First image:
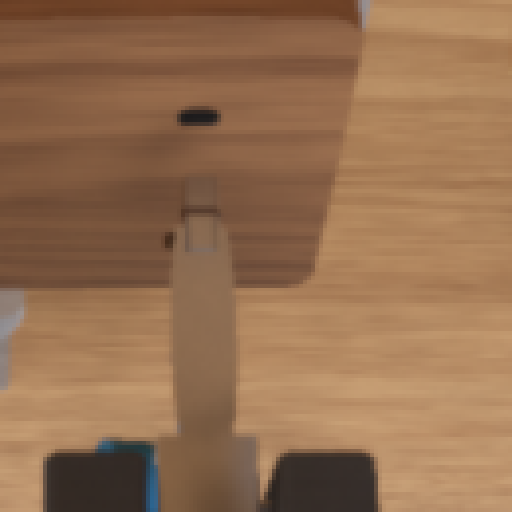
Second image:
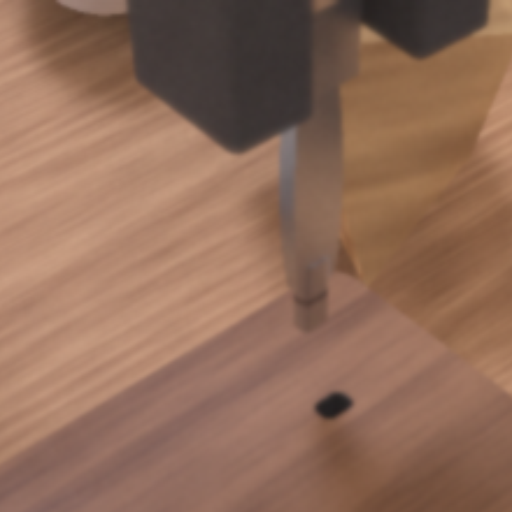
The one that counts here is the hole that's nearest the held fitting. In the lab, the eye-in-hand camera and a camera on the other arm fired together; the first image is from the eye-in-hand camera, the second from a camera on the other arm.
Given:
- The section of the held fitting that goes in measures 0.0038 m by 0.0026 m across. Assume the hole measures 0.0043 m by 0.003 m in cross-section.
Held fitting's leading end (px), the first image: (199, 181)
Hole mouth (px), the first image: (198, 117)
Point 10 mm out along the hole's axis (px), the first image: (201, 197)
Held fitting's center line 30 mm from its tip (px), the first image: (207, 460)
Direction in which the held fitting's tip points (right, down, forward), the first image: [0.00, -0.95, 0.33]
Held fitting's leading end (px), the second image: (310, 321)
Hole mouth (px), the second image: (333, 405)
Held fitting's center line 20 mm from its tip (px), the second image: (311, 163)
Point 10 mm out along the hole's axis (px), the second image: (335, 339)
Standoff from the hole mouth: 10 mm
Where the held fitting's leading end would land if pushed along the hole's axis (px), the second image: (310, 389)
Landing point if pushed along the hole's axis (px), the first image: (196, 98)

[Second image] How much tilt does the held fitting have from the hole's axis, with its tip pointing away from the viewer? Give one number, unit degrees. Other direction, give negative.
0.0

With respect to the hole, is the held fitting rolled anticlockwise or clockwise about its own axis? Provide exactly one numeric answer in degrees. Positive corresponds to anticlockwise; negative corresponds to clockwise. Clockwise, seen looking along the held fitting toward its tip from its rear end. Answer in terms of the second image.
0.0

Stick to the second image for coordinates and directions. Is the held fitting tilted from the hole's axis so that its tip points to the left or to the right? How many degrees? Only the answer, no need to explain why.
0.0°

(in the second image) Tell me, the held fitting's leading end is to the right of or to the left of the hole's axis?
Left

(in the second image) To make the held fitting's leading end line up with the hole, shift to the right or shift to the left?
Right

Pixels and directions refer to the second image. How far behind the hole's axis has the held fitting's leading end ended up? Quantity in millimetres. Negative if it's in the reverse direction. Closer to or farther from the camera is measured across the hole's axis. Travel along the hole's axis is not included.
+2

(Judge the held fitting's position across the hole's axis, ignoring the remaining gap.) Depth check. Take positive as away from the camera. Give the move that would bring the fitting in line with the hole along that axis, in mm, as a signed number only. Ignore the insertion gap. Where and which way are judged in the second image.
-2
